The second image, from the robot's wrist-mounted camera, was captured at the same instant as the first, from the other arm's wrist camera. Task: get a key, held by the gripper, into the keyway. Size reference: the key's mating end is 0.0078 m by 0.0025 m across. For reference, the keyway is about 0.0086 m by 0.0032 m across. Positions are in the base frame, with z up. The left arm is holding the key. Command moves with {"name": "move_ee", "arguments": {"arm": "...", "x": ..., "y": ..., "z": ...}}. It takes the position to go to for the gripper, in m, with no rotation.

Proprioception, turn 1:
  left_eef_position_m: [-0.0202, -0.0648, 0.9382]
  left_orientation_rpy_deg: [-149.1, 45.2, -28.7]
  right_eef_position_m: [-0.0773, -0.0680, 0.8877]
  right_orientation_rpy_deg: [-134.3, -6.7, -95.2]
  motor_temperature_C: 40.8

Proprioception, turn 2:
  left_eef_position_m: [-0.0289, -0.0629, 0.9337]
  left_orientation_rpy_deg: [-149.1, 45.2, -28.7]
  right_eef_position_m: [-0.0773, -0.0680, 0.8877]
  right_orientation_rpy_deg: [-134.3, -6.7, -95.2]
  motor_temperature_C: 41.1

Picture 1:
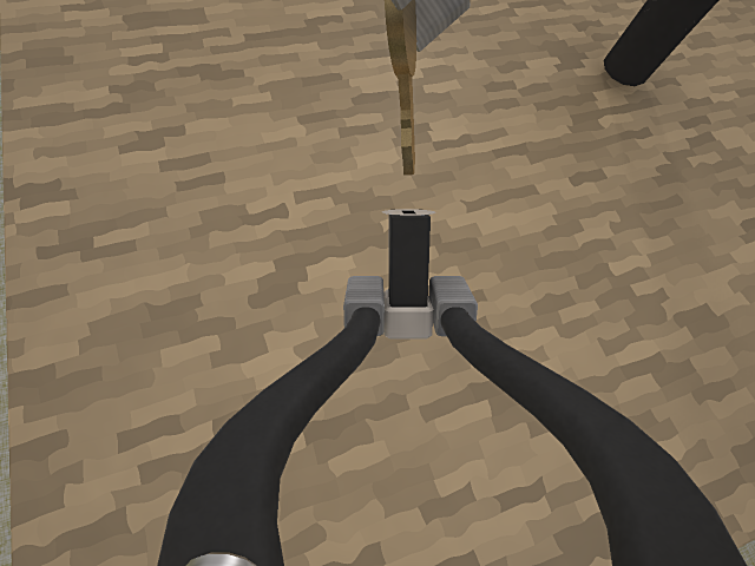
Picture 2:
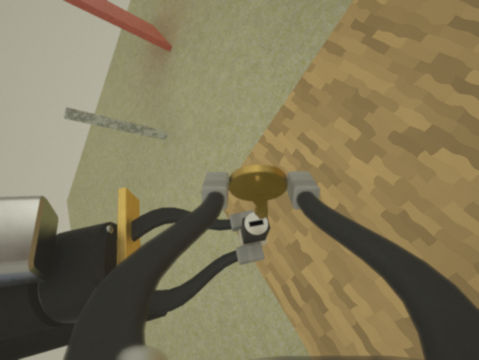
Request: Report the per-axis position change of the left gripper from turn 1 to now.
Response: [-0.0087, 0.0019, -0.0045]
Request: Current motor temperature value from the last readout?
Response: 41.1 C
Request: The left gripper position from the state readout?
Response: [-0.0289, -0.0629, 0.9337]
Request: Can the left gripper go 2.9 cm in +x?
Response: {"name": "move_ee", "arguments": {"arm": "left", "x": 0.0001, "y": -0.0629, "z": 0.9337}}
